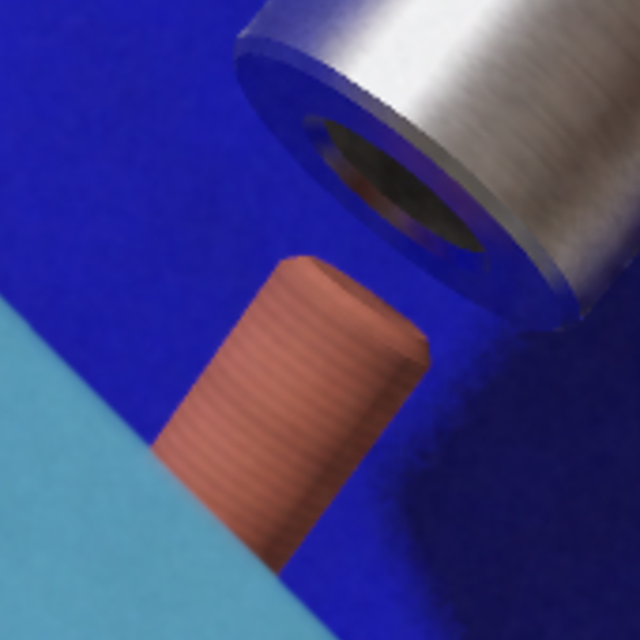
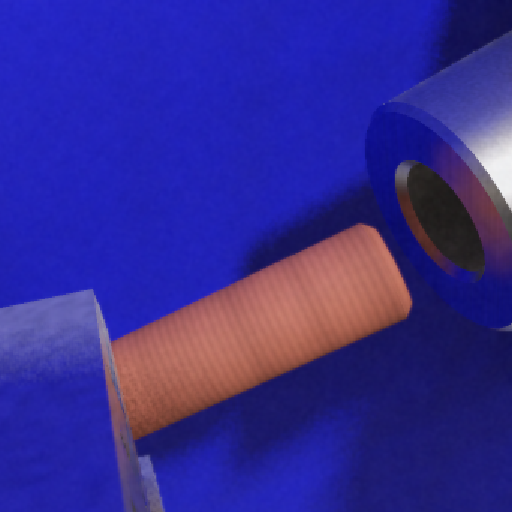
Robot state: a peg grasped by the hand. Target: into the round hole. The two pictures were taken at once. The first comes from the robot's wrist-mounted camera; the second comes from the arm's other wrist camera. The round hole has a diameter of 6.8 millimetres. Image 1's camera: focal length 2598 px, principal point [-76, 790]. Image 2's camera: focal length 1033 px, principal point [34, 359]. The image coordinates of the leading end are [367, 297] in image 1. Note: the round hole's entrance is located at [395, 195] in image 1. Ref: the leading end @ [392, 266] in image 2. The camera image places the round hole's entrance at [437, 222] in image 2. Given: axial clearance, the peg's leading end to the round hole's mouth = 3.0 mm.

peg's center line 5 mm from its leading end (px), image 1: [277, 423]
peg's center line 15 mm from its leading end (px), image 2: [153, 376]
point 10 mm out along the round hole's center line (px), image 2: [281, 312]
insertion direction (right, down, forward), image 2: [0.87, -0.50, 0.01]
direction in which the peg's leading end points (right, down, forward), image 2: [0.87, -0.42, -0.26]
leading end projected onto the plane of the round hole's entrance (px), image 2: [438, 239]
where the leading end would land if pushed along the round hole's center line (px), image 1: [426, 225]

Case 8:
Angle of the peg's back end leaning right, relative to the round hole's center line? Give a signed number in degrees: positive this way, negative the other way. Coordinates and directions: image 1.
4

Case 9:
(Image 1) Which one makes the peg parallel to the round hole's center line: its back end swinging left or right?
left

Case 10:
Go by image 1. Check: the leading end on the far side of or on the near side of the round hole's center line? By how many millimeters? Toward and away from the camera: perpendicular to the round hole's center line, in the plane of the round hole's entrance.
far side, 1 mm

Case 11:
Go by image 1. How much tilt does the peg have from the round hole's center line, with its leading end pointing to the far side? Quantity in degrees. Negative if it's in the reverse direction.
-16

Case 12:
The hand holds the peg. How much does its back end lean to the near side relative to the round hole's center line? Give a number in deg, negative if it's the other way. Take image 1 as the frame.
-16

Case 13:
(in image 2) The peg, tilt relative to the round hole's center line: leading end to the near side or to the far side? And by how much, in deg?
near side, 15°
